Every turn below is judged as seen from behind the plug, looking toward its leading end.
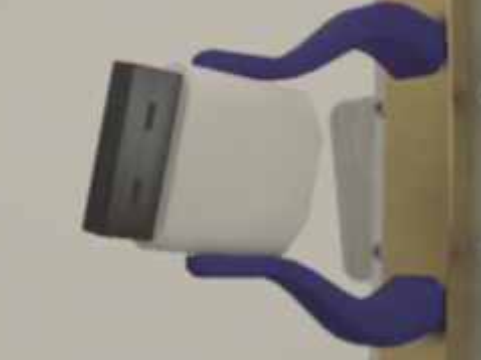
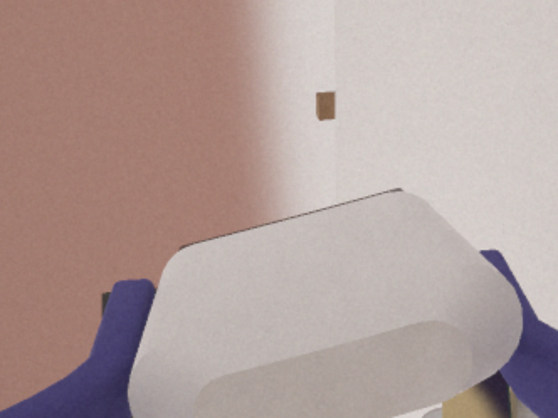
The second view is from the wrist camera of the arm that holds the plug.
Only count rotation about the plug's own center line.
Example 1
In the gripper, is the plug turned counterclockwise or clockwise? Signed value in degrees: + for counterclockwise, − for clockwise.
10
